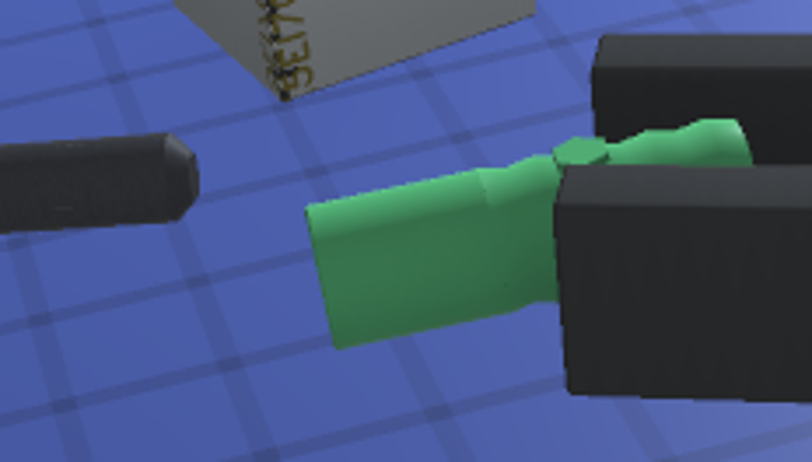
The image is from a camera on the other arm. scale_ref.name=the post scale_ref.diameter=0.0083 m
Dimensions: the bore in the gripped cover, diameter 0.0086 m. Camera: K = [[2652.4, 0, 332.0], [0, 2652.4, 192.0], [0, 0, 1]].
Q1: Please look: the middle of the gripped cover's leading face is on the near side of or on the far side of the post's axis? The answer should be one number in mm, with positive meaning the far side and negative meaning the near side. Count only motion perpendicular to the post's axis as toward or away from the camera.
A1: 7.9
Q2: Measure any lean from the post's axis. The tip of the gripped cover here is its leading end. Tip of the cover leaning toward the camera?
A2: Yes
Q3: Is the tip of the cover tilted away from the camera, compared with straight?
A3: No
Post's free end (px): (194, 175)
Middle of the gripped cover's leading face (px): (318, 278)
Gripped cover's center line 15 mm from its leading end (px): (474, 245)
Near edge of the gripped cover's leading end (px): (318, 278)
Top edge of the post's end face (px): (192, 151)
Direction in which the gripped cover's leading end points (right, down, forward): [-0.98, 0.21, -0.01]
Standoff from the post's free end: 9.7 mm
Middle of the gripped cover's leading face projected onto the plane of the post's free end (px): (218, 285)
